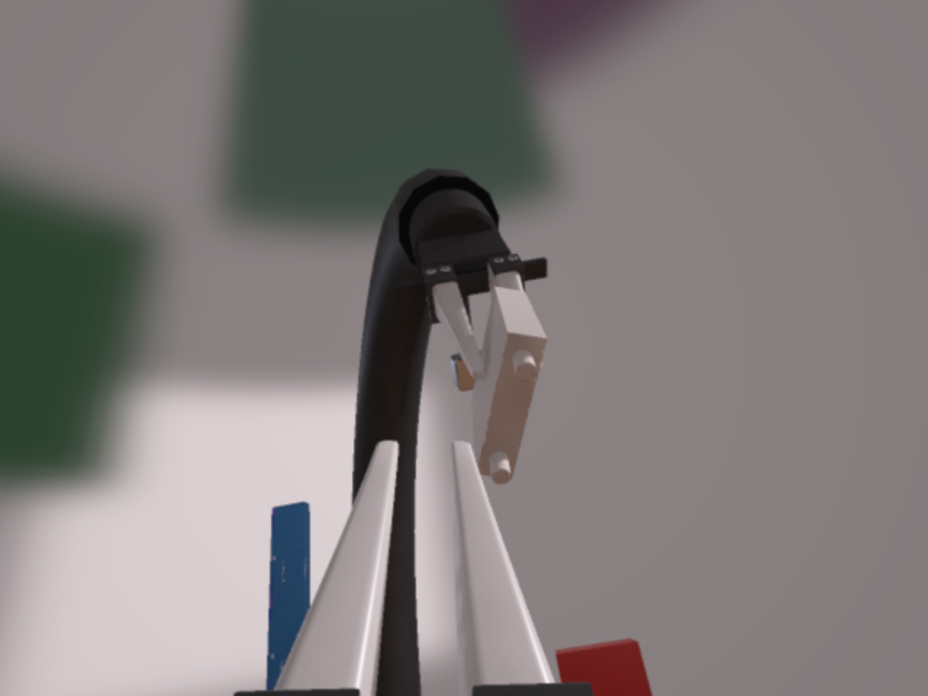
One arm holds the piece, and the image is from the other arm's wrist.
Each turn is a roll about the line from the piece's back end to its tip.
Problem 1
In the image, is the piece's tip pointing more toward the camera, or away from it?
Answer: toward
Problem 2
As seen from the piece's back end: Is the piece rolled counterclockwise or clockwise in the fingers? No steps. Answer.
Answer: counterclockwise
